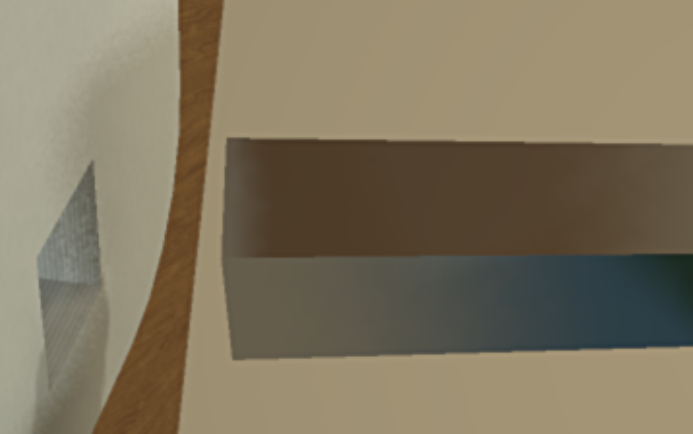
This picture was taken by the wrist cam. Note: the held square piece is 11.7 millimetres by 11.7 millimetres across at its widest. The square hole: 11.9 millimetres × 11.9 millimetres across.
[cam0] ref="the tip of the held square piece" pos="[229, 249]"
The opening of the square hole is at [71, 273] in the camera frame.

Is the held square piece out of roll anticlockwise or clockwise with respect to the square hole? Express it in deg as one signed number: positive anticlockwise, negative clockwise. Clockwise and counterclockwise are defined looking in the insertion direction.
11
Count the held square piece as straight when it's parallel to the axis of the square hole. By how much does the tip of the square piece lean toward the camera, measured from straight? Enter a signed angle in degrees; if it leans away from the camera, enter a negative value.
6°
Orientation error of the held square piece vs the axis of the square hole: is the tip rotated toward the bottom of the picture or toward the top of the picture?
down
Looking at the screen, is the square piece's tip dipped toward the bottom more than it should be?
Yes
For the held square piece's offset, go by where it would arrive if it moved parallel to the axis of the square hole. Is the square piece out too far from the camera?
Yes
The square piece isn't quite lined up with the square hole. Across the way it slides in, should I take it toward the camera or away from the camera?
toward
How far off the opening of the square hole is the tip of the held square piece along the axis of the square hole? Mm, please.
10 mm
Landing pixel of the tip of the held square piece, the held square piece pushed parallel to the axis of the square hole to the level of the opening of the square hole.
[91, 230]
